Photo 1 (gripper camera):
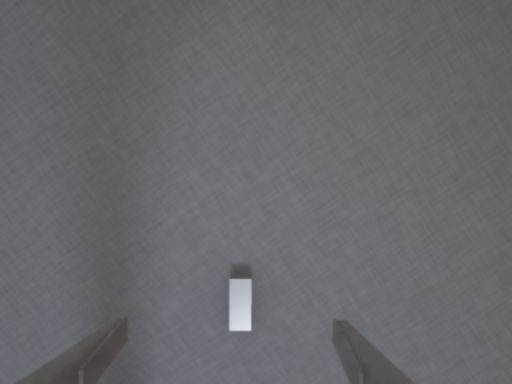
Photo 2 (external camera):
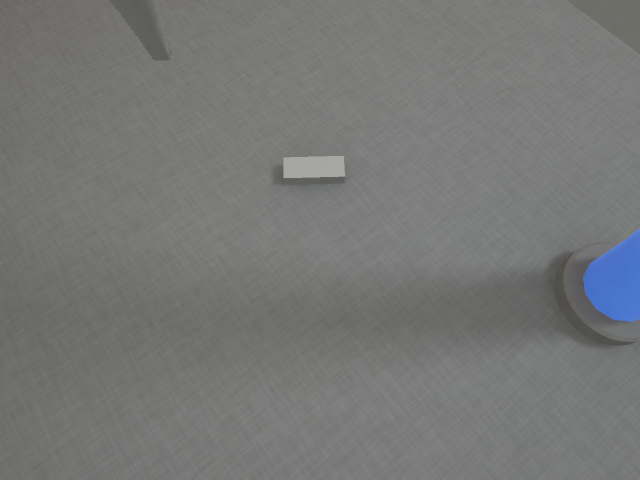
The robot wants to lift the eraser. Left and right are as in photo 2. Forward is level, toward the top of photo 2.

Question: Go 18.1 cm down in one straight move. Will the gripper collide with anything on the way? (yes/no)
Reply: no
